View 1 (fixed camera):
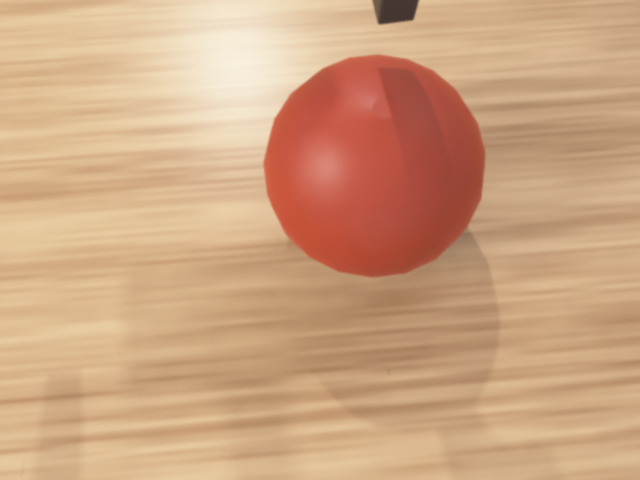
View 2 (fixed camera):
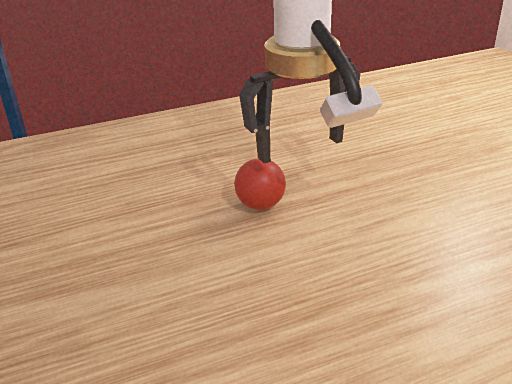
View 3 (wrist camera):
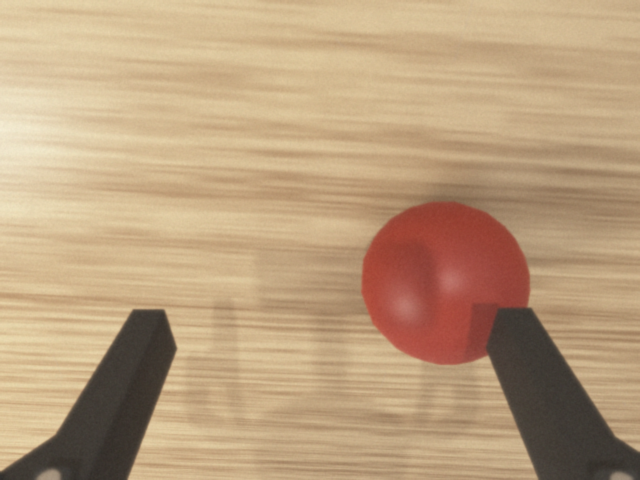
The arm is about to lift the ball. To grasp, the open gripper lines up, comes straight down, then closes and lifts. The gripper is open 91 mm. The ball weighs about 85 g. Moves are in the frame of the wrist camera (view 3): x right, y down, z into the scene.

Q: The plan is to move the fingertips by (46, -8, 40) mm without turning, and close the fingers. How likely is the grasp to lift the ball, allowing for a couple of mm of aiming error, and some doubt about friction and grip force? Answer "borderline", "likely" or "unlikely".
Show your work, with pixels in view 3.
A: Open fingertips: (329, 285) and (568, 284)
Their height above the table: 41 mm
Way in: clear.
The fingers overlap it by 24 mm from their tips.
Width at the pads: 61 mm
Once gripped, the pads press on it about 10° from head-on.
Weight: about 85 g
Center of mass: (440, 281), 6 mm horizontally from the middle of where it's gripped
The pads can hold that.
Answer: likely
